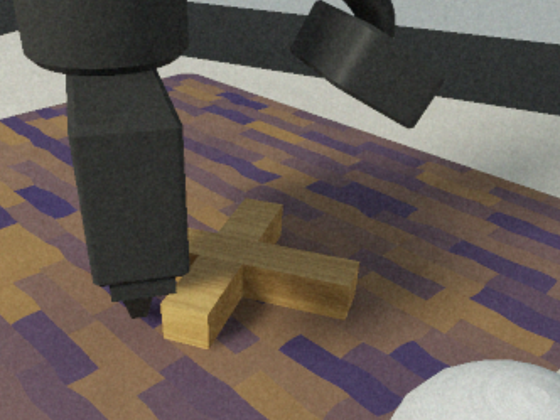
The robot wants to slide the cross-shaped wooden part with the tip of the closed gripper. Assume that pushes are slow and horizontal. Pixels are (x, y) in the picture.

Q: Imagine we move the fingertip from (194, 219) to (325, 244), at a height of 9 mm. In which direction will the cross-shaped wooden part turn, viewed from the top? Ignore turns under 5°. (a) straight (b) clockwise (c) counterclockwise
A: b
